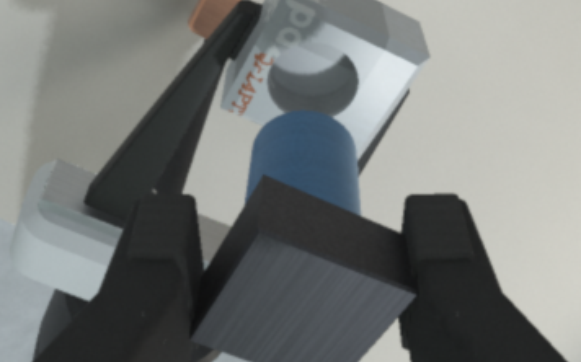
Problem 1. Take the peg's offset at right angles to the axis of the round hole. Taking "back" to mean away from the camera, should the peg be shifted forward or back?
back

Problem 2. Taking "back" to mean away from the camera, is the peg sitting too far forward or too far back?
too far forward

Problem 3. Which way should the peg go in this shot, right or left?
It should go right.

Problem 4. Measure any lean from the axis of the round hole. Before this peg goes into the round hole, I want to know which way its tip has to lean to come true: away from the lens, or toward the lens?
Toward the lens

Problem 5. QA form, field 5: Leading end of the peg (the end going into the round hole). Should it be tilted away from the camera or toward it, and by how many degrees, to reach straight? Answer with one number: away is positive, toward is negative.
-4°
